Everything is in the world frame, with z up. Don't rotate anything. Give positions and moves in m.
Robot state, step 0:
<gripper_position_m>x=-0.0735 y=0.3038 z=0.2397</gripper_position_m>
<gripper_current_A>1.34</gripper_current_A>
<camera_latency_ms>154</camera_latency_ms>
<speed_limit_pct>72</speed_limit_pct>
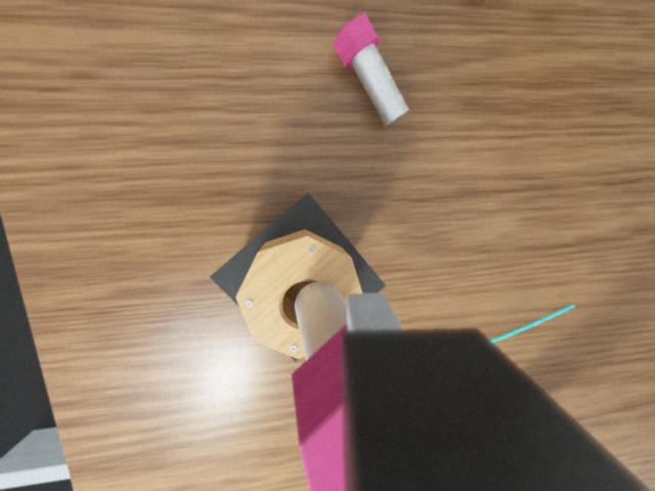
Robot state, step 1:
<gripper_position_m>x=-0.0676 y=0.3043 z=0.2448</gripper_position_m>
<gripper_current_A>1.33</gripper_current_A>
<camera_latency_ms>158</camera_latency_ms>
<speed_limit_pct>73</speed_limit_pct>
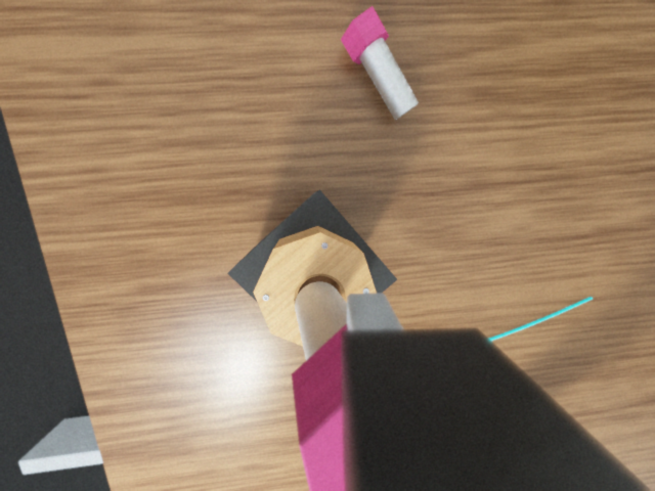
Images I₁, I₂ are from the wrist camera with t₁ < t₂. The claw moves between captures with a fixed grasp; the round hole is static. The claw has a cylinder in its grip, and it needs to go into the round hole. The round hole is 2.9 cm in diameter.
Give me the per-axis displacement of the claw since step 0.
x=0.0059 y=0.0005 z=0.0051
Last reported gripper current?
1.33 A
